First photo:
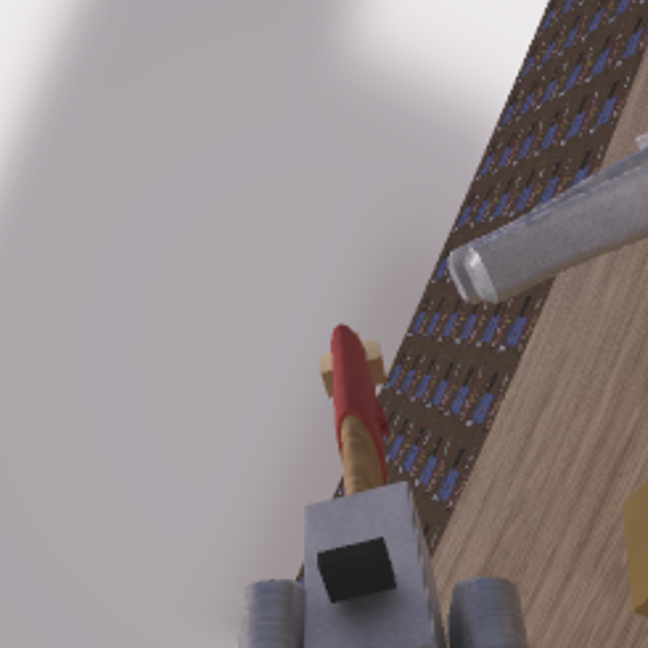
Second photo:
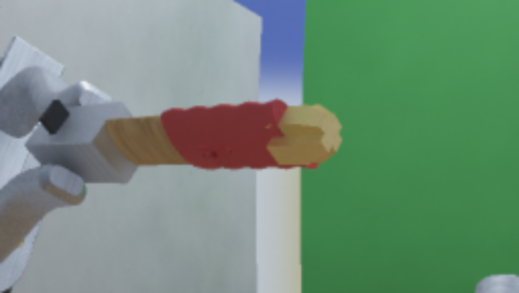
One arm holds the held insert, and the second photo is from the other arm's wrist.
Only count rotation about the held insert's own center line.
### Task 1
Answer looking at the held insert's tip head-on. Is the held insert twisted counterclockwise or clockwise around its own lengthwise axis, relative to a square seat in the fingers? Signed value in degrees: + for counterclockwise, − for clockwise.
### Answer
-16
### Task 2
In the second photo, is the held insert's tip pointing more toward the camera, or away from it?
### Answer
toward
